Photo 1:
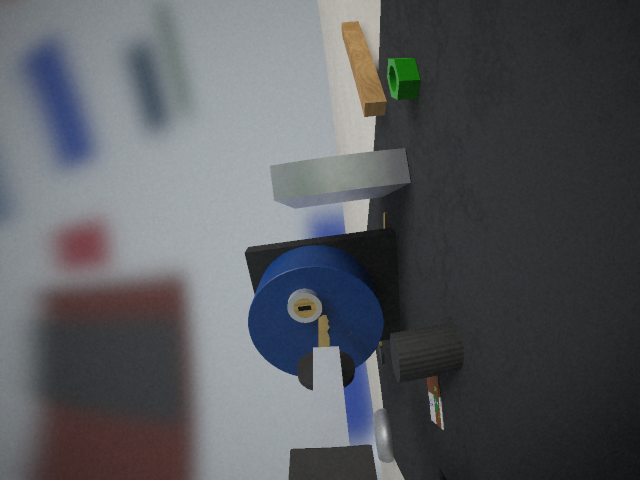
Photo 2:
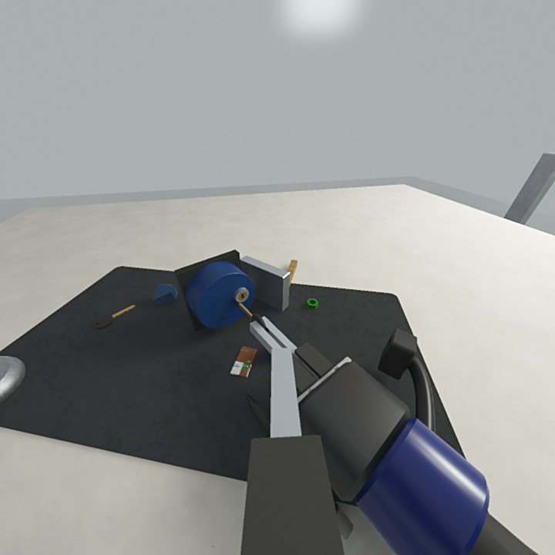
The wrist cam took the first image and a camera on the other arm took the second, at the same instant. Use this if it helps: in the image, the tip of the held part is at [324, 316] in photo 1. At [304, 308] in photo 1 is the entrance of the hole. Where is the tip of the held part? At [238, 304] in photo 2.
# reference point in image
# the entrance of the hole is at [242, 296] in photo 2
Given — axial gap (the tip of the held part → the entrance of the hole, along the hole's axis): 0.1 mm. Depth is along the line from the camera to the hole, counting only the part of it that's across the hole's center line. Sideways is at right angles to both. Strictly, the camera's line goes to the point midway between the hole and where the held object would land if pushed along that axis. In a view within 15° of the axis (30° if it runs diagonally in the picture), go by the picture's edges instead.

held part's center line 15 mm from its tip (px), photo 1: [325, 331]
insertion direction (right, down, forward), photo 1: [0.00, -0.31, 0.95]
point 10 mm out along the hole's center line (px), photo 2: [246, 300]
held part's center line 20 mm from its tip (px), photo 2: [247, 312]
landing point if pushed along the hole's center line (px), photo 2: [238, 304]
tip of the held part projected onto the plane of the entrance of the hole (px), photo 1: [324, 316]
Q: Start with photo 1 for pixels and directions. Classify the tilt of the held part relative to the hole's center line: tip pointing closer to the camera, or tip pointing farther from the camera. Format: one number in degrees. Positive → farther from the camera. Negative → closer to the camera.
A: 0
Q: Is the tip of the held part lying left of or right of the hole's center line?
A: right
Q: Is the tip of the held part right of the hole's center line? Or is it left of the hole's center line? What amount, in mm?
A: 11.2 mm right
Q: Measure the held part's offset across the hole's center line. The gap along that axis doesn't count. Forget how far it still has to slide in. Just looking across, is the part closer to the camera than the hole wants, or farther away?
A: farther away
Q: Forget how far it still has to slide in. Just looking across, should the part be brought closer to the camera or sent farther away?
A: closer
